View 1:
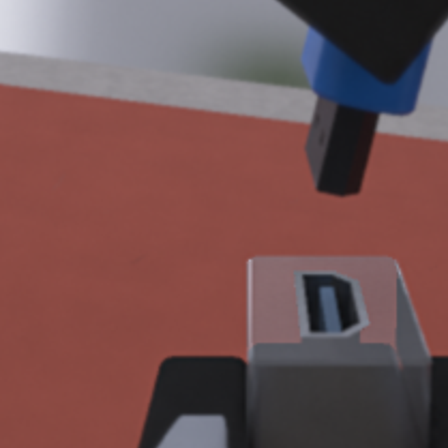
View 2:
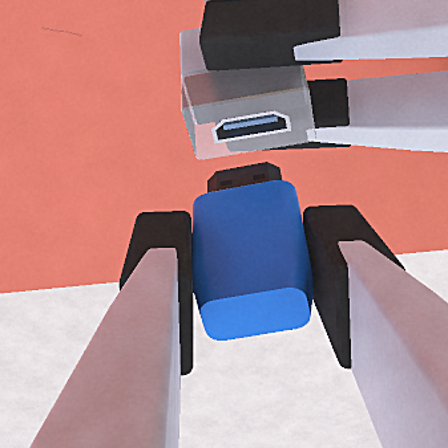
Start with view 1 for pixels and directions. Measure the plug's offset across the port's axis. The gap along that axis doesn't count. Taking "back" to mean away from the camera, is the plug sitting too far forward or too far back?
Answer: too far back
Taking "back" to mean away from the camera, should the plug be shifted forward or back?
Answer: forward
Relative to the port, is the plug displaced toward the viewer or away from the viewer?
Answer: Away from the viewer
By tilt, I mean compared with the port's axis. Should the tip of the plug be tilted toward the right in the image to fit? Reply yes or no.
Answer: yes
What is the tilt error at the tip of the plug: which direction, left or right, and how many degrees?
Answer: Left, 13°
